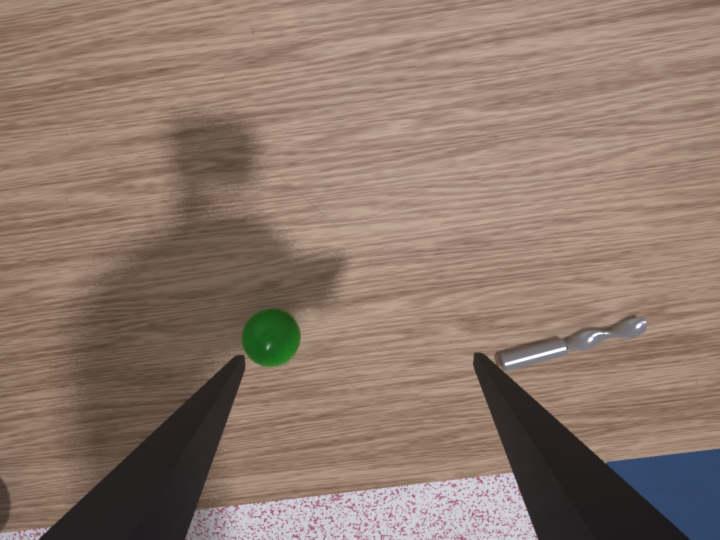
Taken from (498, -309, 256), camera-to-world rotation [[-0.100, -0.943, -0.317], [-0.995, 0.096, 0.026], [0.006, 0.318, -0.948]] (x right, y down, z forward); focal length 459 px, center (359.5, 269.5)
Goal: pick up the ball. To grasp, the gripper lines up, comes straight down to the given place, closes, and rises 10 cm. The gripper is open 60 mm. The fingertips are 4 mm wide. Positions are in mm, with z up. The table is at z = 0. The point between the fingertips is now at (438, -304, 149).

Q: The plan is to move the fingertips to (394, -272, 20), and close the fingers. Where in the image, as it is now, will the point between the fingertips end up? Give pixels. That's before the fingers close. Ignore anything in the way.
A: (309, 318)

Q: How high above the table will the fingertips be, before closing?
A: 20 mm

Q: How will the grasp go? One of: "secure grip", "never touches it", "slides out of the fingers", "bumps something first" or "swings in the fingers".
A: bumps something first

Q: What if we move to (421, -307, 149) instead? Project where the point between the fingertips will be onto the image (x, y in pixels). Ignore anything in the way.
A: (379, 414)

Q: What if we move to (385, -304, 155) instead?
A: (379, 532)

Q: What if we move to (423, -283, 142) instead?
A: (295, 400)

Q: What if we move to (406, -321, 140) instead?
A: (427, 430)
